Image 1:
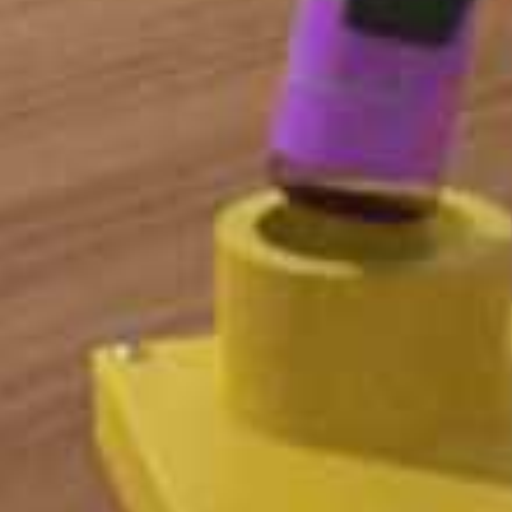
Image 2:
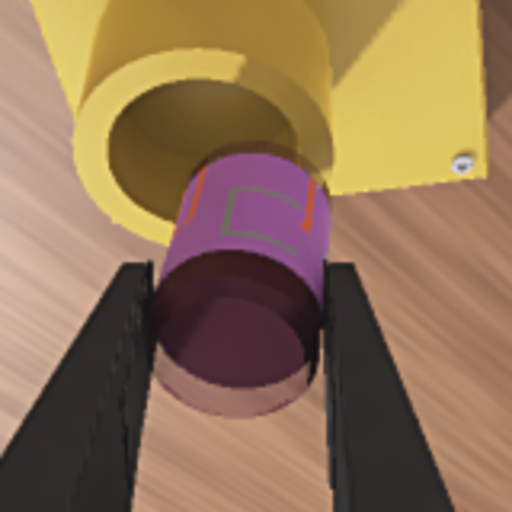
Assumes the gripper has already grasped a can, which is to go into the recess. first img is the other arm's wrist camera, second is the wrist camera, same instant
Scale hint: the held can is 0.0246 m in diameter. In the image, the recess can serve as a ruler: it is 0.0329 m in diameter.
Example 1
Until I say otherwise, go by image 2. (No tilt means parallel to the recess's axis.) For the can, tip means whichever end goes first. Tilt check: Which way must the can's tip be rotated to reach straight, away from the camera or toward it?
The tip must be rotated 11° toward the camera.
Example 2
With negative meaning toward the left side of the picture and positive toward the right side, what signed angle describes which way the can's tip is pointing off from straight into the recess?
+5°
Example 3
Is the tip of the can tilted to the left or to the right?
The tip is tilted to the right.
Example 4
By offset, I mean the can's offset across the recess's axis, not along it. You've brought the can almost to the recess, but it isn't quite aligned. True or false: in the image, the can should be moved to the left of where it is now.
True
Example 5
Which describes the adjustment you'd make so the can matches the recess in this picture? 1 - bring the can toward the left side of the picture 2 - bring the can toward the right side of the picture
1
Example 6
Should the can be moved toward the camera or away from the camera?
toward the camera
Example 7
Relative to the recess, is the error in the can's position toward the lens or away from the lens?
Away from the lens
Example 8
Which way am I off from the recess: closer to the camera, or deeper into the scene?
Deeper into the scene.
